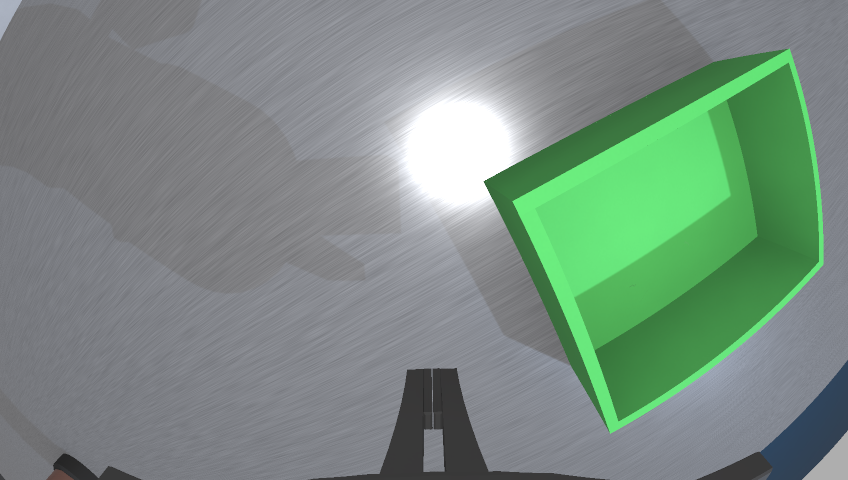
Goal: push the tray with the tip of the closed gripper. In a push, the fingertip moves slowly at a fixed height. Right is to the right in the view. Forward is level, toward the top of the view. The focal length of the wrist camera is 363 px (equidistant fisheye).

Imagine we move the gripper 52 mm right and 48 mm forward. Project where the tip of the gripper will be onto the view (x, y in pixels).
(630, 210)

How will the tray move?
It slides, and turns clockwise by about 15° (seen from above).

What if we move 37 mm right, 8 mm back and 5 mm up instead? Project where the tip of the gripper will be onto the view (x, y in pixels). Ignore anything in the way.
(560, 400)

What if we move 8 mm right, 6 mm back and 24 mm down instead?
(453, 349)

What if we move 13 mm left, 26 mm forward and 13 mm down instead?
(387, 273)
